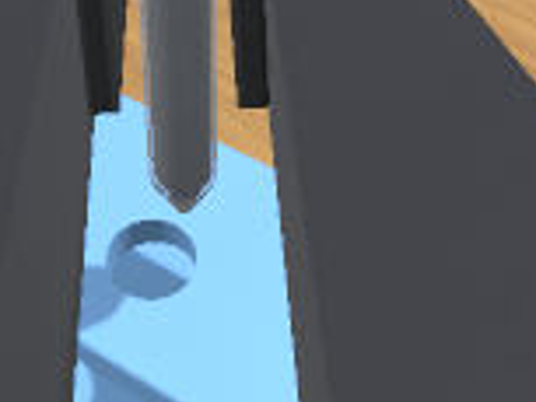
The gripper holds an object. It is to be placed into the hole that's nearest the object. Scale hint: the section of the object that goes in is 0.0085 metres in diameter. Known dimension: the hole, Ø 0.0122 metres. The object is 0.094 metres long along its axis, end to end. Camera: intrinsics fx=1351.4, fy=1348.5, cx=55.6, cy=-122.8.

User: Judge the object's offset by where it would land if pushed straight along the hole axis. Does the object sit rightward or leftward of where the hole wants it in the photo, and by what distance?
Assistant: Rightward, 5.1 mm
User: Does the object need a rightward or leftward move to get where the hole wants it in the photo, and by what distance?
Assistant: Leftward, 5.1 mm
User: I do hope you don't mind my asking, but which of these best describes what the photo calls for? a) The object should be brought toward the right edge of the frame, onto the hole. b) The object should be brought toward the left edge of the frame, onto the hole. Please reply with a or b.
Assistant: b
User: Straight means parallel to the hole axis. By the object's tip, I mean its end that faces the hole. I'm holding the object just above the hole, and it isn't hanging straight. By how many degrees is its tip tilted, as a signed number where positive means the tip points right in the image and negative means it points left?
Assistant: -2°
